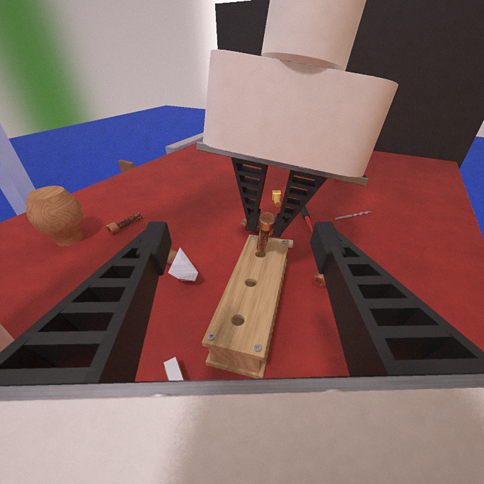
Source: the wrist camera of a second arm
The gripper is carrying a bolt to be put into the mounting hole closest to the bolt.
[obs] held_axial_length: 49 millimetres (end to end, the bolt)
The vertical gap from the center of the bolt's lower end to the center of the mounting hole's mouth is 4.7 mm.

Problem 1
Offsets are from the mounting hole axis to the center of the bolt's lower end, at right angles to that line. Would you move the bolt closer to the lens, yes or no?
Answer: Yes
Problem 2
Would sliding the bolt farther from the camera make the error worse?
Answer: Yes
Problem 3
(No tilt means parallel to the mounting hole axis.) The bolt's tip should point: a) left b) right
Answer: b
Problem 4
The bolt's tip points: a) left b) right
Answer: a
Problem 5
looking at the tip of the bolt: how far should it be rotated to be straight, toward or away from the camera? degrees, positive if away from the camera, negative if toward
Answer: -16°
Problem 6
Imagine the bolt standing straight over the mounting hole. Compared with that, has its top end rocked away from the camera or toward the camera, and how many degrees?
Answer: Toward the camera, 16 degrees.
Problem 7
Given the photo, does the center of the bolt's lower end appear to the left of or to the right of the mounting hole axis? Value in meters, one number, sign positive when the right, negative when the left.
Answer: 0.0002
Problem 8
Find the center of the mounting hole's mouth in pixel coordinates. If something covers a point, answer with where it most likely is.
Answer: (260, 253)
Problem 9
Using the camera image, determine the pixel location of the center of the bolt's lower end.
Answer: (260, 248)
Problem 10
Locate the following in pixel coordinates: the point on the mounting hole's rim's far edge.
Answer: (260, 250)
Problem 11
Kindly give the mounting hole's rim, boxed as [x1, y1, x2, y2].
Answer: [255, 250, 265, 257]
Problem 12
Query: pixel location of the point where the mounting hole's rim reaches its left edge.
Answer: (255, 253)
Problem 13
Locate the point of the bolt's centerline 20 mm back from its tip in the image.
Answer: (263, 237)
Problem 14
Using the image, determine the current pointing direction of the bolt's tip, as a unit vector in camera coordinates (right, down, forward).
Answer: [-0.08, 0.60, 0.79]
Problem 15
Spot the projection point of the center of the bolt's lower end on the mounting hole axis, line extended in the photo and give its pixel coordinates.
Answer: (260, 250)
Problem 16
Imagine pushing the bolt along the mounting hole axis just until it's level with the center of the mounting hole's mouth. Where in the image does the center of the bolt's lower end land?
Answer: (260, 252)
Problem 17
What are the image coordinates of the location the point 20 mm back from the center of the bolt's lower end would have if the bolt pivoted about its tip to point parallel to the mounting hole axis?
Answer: (261, 233)
